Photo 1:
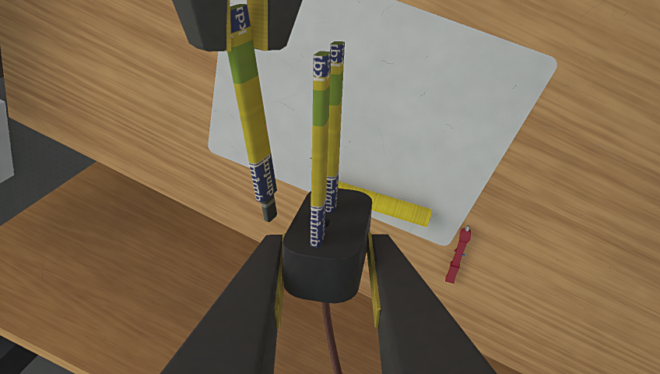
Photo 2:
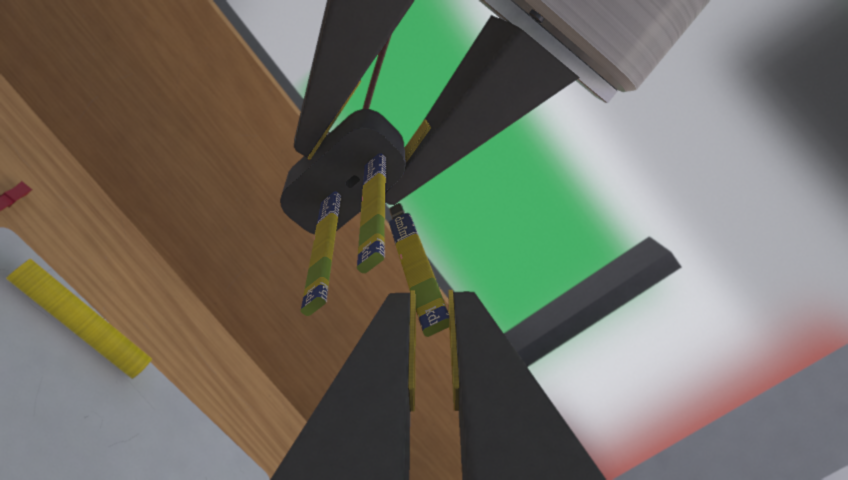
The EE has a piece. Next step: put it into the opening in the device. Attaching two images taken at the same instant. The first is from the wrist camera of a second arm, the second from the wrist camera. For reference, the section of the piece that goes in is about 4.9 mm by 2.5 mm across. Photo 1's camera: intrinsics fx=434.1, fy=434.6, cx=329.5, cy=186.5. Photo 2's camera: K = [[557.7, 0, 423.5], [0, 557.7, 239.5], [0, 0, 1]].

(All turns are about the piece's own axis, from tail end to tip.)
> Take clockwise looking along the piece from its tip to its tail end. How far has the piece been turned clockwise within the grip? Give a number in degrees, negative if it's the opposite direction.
21.3
